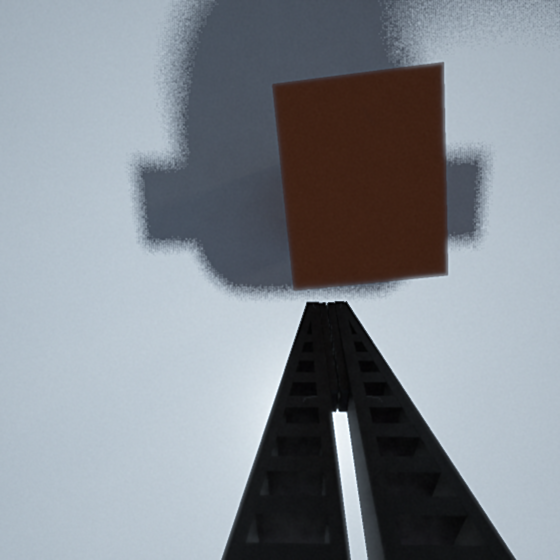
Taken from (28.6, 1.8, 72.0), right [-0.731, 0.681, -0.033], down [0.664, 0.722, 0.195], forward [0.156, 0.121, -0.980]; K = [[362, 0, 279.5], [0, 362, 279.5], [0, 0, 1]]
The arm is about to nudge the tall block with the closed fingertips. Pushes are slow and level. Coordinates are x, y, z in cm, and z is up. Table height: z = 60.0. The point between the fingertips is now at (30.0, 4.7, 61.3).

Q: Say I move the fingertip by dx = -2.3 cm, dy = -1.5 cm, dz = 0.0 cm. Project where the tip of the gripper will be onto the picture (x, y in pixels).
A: (351, 221)

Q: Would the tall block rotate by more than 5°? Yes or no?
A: Yes

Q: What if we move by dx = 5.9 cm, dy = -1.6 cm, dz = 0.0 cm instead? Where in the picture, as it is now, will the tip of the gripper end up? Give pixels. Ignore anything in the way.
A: (157, 394)
